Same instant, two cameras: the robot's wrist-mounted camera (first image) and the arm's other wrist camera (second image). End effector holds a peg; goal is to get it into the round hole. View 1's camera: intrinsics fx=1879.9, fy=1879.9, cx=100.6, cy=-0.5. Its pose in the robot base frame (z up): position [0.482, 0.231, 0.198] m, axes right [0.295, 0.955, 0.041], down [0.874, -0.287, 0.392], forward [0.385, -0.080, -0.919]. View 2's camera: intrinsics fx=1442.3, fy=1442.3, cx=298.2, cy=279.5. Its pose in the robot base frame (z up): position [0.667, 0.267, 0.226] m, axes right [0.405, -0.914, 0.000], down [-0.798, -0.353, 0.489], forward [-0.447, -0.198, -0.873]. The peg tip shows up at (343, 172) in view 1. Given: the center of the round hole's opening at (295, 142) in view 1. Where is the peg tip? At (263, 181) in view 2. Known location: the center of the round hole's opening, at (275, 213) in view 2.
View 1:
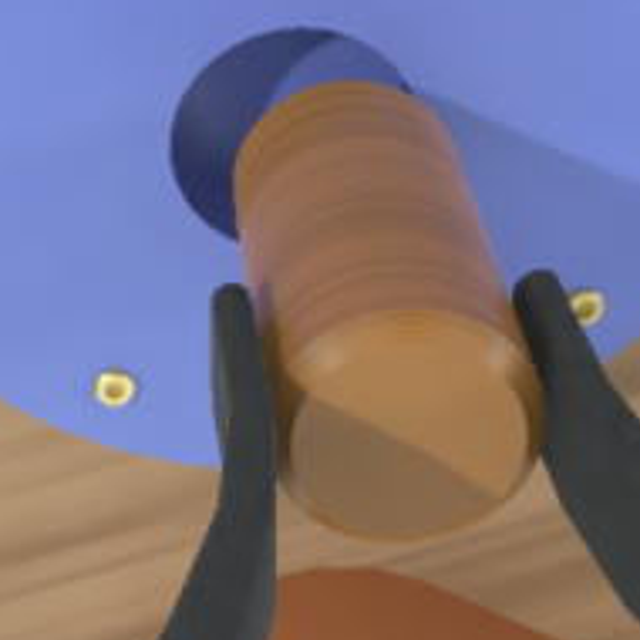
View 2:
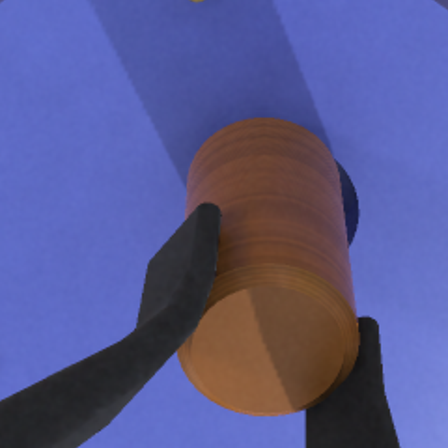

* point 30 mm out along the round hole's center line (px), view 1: (341, 300)
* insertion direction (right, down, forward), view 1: [-0.04, -0.39, 0.92]
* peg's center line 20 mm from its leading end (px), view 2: (265, 247)
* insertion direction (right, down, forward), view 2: [0.00, -0.49, 0.87]
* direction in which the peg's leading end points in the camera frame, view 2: [-0.03, -0.52, 0.86]
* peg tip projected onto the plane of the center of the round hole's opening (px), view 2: (263, 179)
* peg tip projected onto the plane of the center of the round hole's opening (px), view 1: (342, 169)
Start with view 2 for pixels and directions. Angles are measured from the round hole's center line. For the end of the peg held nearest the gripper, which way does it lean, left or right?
right
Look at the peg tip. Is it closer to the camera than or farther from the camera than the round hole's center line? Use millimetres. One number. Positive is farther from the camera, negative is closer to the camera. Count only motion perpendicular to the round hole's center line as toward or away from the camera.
-5.7
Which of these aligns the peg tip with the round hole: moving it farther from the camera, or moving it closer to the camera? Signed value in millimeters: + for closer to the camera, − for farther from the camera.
-5.7
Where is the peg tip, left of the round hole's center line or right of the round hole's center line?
left
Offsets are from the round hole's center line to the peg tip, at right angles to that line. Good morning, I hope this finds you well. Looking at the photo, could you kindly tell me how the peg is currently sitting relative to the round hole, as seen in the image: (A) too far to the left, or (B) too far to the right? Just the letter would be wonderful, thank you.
A
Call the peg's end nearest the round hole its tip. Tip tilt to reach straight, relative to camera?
2° away from the camera.
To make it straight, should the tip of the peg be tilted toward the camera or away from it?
The tip should be tilted 2° away from the camera.
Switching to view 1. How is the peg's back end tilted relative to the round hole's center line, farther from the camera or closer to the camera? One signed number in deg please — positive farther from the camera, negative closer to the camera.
-1
